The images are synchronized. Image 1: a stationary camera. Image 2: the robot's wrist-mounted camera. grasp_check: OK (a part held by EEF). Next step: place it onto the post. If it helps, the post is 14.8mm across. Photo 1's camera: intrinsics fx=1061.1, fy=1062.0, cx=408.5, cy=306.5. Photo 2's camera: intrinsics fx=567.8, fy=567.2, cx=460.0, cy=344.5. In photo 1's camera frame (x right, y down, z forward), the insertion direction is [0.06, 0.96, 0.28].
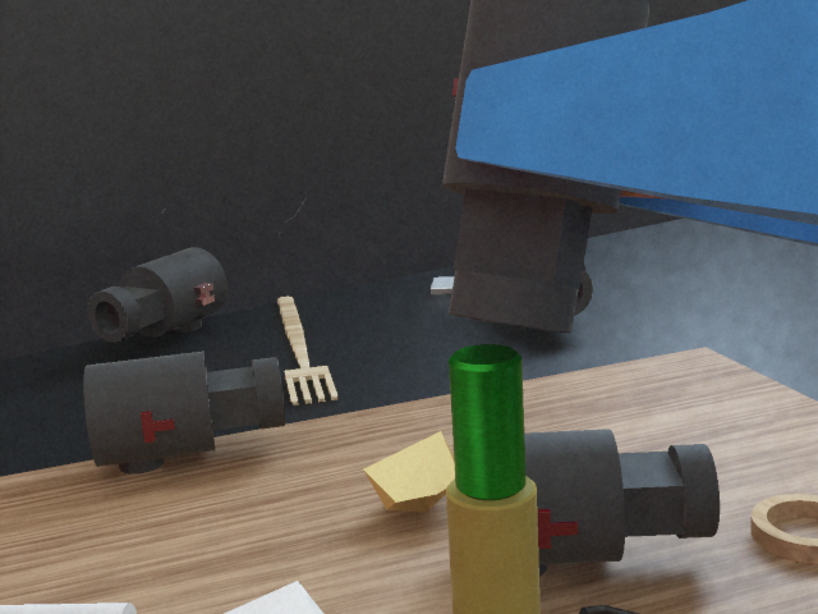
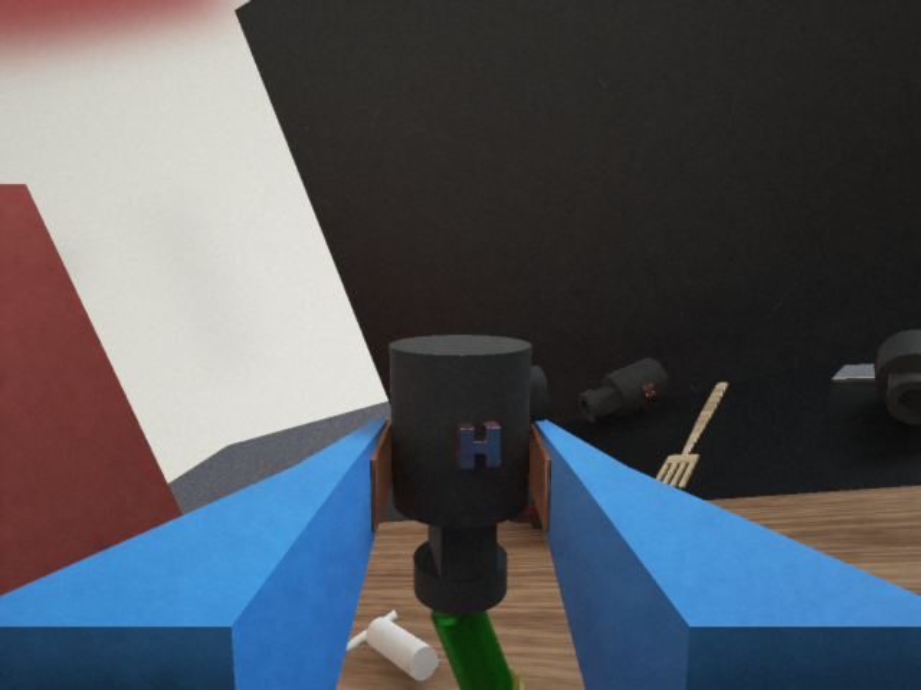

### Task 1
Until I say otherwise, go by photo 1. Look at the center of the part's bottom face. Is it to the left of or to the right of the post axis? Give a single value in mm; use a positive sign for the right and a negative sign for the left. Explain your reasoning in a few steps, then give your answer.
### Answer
Lower end at [509, 323], post at [485, 354]
Gap along the axis ≈ 5.9 mm
Pushed straight on, it lands at [510, 351]
Its miss has a component of 25.7 px to the right
Scale that way ≈ 4.97 px/mm
Offset = 25.7 / 4.97 = 5.2 mm
Final answer: +5.2
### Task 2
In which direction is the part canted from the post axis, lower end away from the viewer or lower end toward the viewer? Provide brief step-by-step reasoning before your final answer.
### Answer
If it were straight, the part would be seen about 73° from end-on
It's seen about 89° from end-on
Its top leans 89 - 73 = 16° away from the viewer, so its lower end points toward the viewer
Final answer: Toward
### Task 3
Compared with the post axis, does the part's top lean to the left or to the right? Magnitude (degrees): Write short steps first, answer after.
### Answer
Lower end at [509, 323]
50 mm back along its center line: [548, 76]
If it were straight, that would be at [500, 69]
The difference has a component of 50.6 px to the right
At about 5.2 px/mm, that's 50.6 / 5.2 = 9.7 mm
Its top leans asin(9.7 / 50) = 11° that way, so its lower end points to the left
Final answer: 11° right
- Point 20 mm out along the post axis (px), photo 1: [480, 257]
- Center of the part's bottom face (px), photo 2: [460, 587]
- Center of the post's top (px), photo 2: [454, 602]
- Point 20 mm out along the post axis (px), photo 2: [429, 539]
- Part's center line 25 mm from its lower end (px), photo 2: [460, 498]
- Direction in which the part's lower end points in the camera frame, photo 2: [0.00, 0.99, 0.14]
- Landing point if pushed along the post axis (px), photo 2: [467, 606]
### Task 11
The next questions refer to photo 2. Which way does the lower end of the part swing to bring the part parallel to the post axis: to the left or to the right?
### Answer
Right
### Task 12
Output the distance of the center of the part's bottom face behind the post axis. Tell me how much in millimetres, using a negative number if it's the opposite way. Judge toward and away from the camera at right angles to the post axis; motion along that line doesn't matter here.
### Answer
-4.3
